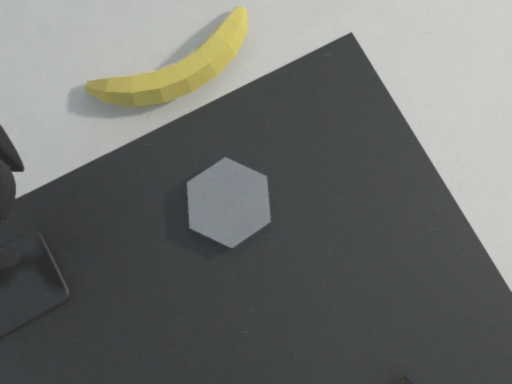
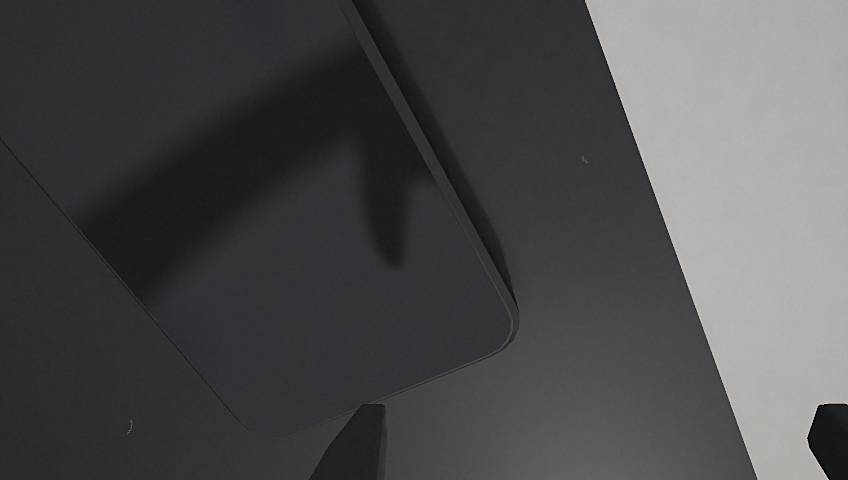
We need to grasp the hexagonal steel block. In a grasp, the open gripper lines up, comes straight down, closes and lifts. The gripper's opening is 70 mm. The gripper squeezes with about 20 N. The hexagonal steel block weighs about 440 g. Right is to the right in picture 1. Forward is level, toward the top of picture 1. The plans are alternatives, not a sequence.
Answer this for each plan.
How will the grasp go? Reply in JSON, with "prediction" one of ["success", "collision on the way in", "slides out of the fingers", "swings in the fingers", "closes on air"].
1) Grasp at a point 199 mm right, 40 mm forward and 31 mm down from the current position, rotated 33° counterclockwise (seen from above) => {"prediction": "slides out of the fingers"}
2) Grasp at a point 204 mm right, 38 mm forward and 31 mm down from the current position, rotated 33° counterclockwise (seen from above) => {"prediction": "slides out of the fingers"}
